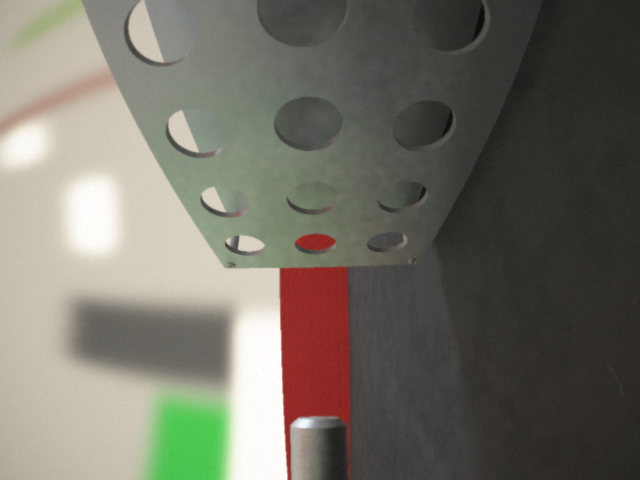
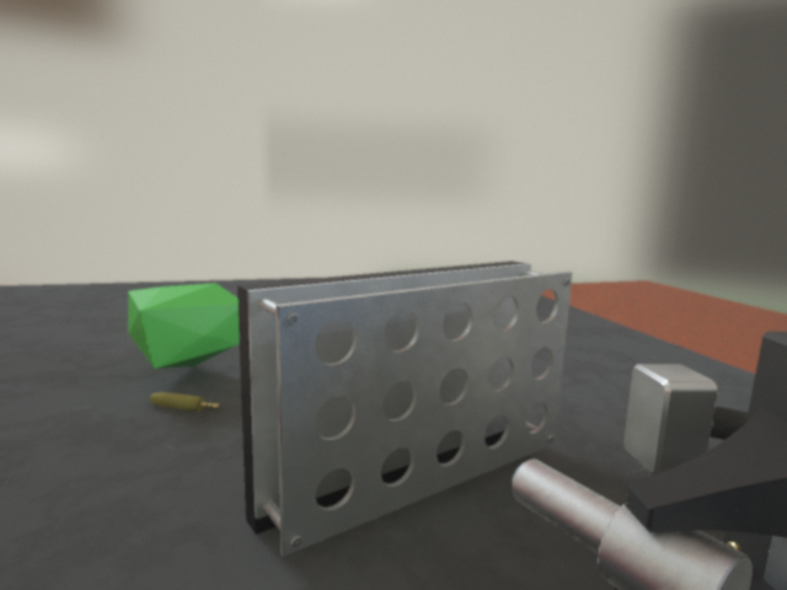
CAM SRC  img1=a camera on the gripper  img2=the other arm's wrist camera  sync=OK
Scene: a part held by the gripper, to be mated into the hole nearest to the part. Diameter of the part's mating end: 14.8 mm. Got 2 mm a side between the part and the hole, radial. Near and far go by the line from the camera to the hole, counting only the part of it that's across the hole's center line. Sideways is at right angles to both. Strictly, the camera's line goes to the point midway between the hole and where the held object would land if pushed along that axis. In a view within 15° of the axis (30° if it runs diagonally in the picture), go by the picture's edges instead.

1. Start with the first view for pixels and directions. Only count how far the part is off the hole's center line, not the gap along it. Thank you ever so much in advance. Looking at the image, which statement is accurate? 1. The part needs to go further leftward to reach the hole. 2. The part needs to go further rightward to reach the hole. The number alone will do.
1
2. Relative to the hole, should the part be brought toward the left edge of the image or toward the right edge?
It should be brought toward the left edge.
